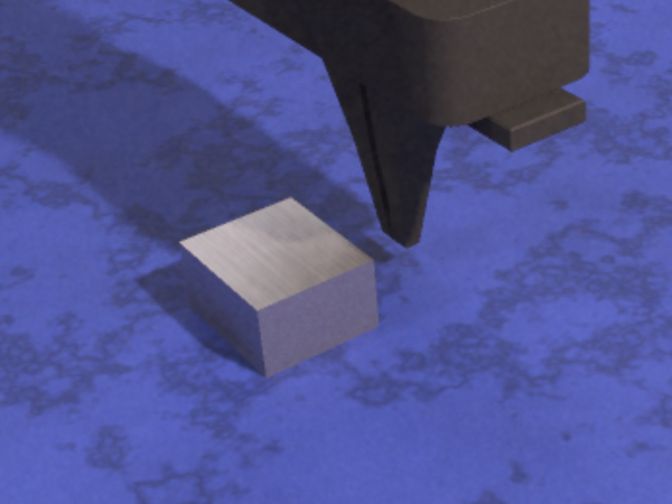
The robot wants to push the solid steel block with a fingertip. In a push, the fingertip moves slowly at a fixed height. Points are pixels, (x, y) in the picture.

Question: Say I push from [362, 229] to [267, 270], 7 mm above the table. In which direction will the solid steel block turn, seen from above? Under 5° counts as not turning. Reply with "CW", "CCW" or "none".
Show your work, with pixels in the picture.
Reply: In the picture, it goes mostly left.
The center of mass is at [279, 284]. Projected to the push's height, it's at [280, 295].
The push's line passes above the center of mass.
Pushing left, above the center of mass, turns it counterclockwise.
Answer: CCW
